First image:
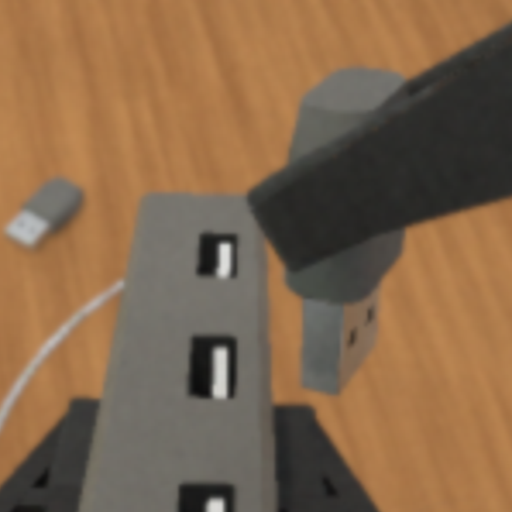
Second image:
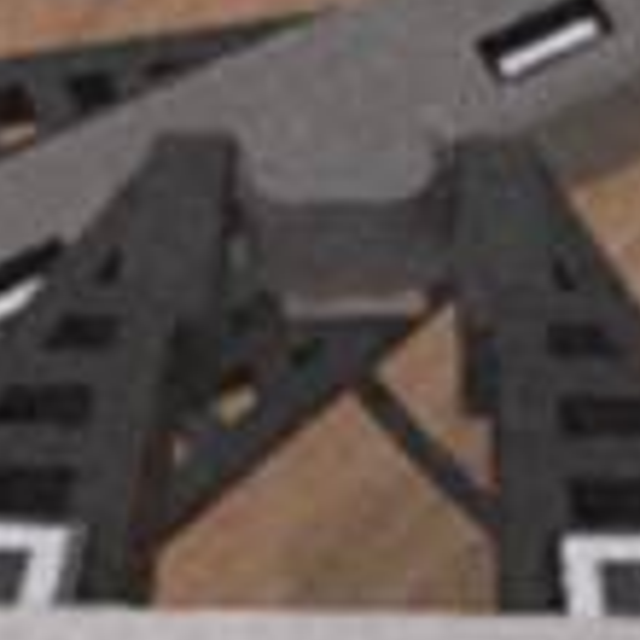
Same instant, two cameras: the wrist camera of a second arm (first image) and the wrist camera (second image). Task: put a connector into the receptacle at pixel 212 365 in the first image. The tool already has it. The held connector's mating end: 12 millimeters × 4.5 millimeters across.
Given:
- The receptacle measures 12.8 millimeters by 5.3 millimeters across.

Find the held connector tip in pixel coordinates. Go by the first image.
(339, 365)

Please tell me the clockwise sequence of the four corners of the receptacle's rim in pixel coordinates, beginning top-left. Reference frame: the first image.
(191, 334), (236, 336), (236, 398), (186, 397)

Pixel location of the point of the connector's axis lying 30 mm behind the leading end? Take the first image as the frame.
(354, 101)

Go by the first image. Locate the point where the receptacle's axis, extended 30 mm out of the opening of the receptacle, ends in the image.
(219, 101)

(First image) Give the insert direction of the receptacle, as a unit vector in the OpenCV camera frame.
[-0.03, 0.84, 0.54]

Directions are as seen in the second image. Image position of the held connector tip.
(353, 291)

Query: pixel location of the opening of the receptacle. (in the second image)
(283, 158)

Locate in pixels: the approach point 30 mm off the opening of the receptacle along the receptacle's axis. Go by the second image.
(264, 17)

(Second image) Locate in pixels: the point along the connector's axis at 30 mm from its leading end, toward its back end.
(342, 159)

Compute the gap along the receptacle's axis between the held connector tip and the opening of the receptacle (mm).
0.4 mm

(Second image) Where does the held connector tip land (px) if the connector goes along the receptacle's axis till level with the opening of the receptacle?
(353, 292)

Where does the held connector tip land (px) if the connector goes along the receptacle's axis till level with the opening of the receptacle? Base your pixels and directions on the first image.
(338, 369)

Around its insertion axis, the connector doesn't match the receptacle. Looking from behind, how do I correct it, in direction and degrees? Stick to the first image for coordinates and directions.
Counter-clockwise by 26°

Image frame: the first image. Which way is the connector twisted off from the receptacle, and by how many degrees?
Clockwise, 26°

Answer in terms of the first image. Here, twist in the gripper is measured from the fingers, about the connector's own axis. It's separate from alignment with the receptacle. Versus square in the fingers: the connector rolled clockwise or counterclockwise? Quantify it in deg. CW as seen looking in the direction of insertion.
Counterclockwise, 3°

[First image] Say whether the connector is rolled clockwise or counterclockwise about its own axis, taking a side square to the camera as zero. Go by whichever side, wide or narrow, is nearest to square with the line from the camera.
Clockwise

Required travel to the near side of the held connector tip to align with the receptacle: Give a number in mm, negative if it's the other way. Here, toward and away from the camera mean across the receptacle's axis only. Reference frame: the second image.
-13.0

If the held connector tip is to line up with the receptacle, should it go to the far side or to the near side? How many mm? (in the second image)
Far side, 13.0 mm
